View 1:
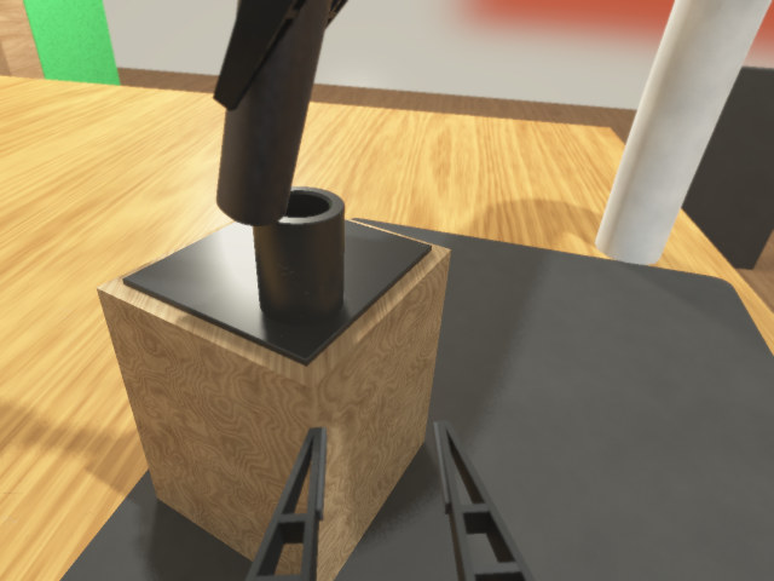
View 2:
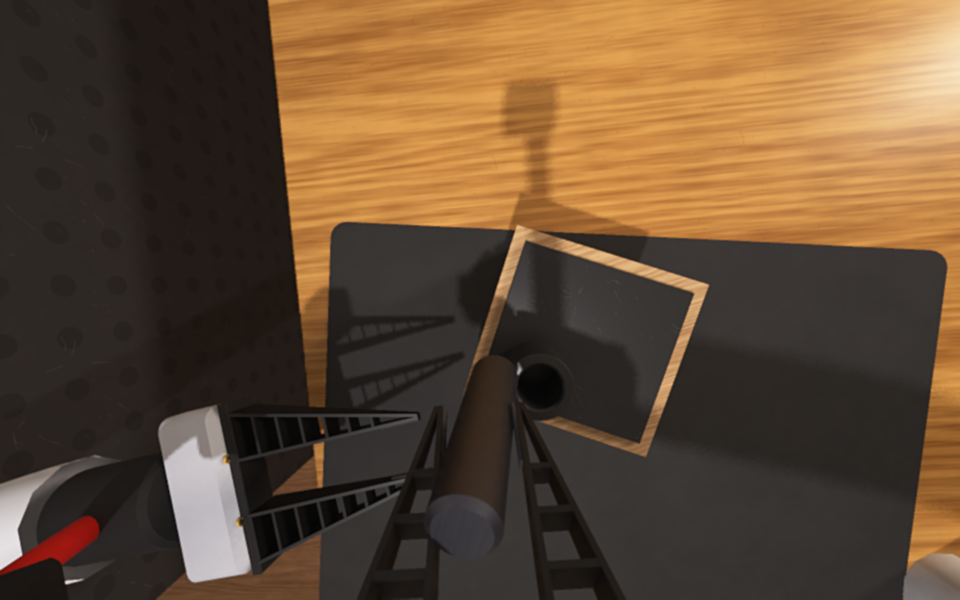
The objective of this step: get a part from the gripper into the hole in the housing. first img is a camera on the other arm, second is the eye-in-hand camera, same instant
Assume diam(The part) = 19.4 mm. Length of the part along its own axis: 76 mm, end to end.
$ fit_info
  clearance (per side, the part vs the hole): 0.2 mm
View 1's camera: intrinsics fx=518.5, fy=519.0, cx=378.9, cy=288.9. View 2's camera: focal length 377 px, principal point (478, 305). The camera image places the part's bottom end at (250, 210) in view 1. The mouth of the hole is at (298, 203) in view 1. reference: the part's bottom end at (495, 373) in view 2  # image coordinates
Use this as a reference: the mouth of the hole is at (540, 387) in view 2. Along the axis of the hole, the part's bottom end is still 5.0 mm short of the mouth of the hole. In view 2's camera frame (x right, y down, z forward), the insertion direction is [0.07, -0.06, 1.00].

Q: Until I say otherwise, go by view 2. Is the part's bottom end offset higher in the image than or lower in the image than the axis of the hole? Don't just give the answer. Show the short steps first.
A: Tip at (495, 373), hole at (540, 387)
Gap along the axis ≈ 5.0 mm
Pushed straight in, it lands at (495, 371)
Its miss has a component of 15.9 px up in the image
Scale that way ≈ 2.27 px/mm
Offset = 15.9 / 2.27 = 7.0 mm
=> Higher
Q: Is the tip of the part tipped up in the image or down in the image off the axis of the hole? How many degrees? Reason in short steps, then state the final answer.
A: Tip at (495, 373)
50 mm back along its center line: (478, 455)
If it were straight, that would be at (491, 414)
The difference has a component of 43.8 px down in the image
At about 3.32 px/mm, that's 43.8 / 3.32 = 13.2 mm
Its rear end leans asin(13.2 / 50) = 15° that way, so its tip points up in the image
=> Up, 15 deg
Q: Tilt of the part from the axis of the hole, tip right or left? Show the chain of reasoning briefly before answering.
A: Tip at (495, 373)
50 mm back along its center line: (478, 455)
If it were straight, that would be at (491, 414)
The difference has a component of 13.5 px left
At about 3.39 px/mm, that's 13.5 / 3.39 = 4.0 mm
Its rear end leans asin(4.0 / 50) = 5° that way, so its tip points right
=> Right
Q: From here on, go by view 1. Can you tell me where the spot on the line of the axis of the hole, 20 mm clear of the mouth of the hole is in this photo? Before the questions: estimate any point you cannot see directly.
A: (295, 140)
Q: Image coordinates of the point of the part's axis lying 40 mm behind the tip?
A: (273, 69)
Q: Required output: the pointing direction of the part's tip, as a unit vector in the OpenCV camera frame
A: [-0.29, 0.73, 0.63]
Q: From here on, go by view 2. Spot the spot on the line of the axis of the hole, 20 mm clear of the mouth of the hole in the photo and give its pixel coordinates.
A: (545, 402)
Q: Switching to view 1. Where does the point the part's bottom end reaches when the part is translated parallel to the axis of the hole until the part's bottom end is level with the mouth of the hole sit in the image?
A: (252, 225)
